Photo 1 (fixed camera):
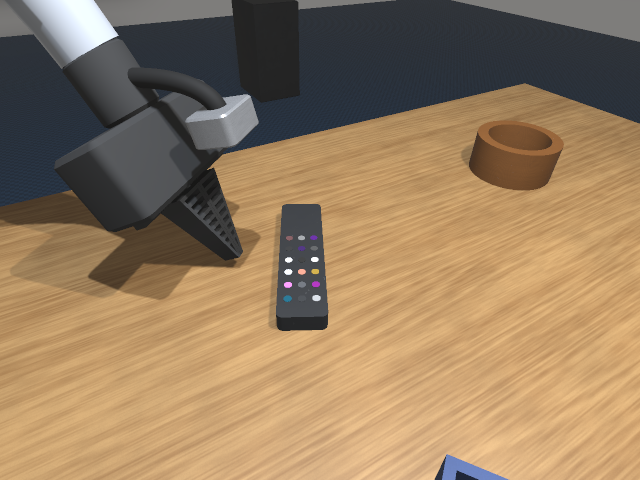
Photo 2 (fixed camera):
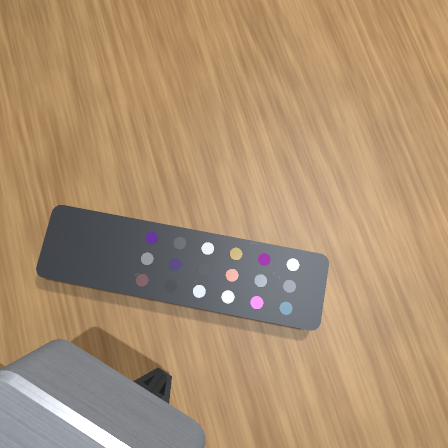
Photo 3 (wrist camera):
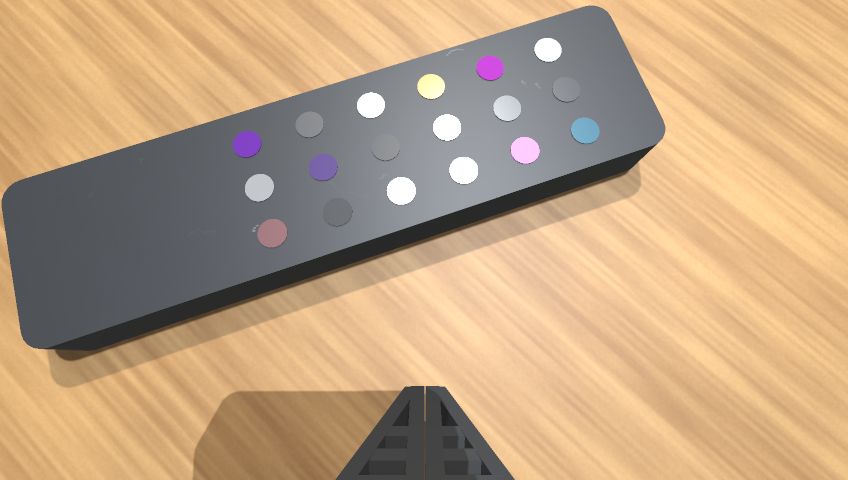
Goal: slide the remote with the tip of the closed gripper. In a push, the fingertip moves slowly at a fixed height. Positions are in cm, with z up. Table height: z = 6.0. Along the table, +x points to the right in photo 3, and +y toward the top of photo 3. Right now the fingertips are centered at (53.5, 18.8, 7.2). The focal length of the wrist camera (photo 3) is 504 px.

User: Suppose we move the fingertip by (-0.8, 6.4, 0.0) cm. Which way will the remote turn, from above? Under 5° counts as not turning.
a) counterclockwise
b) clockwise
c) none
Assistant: a

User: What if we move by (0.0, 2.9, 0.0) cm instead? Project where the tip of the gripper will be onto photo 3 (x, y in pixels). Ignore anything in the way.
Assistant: (425, 291)

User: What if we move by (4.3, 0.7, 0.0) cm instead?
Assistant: (612, 390)

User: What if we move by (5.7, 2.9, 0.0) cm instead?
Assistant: (665, 294)

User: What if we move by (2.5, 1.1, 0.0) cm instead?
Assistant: (533, 369)
